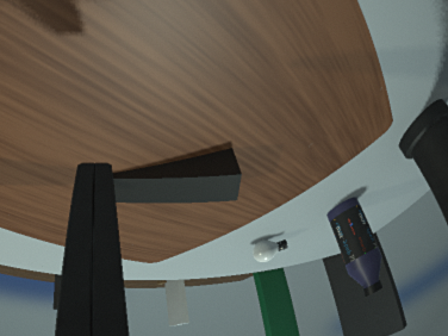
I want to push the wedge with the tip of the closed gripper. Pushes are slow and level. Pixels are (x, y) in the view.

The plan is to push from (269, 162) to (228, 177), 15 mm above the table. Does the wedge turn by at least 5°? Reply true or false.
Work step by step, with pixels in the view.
In the view, it goes mostly left.
The center of mass is at (187, 182). Projected to the push's height, it's at (189, 189).
The push's line passes through the center of mass.
Pushing left, through the center of mass, slides it with almost no turn.
Answer: false
